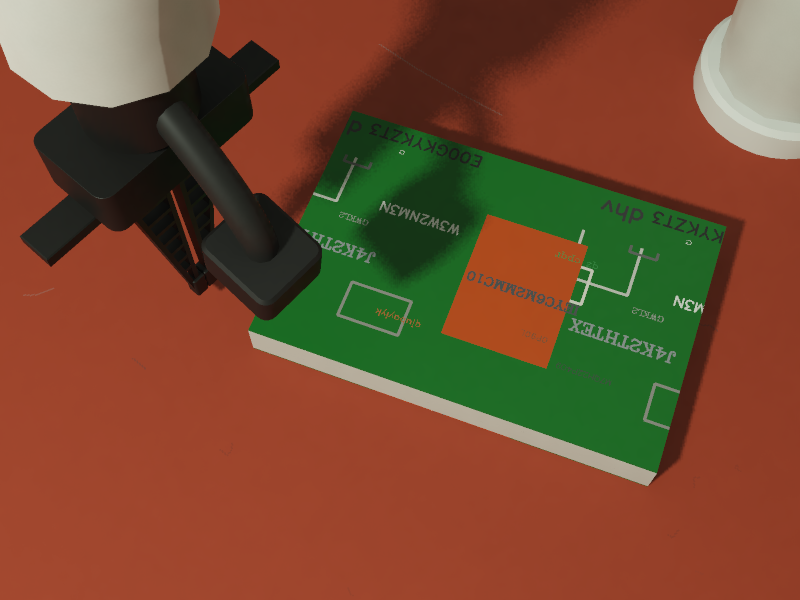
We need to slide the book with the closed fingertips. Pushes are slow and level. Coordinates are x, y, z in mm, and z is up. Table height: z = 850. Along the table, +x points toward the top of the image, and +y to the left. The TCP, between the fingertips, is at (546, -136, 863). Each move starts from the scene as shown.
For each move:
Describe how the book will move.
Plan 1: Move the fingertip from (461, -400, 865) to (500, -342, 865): It slides along with almost no turn.
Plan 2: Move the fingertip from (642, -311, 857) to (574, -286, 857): It slides along with almost no turn.
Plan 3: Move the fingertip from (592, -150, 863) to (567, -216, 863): It slides along with almost no turn.
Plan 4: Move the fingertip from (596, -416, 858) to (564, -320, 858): It slides, and turns clockwise by about 15° (seen from above).
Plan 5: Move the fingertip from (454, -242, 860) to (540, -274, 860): It slides along with almost no turn.
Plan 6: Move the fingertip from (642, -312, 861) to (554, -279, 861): It slides along with almost no turn.
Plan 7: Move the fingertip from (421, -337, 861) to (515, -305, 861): It slides, and turns counterclockwise by about 20° (seen from above).
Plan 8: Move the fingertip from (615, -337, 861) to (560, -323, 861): It slides, and turns clockwise by about 15° (seen from above).
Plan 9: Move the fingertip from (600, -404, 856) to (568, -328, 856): It slides, and turns clockwise by about 10° (seen from above).
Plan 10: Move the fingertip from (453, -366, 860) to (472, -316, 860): It slides, and turns clockwise by about 10° (seen from above).
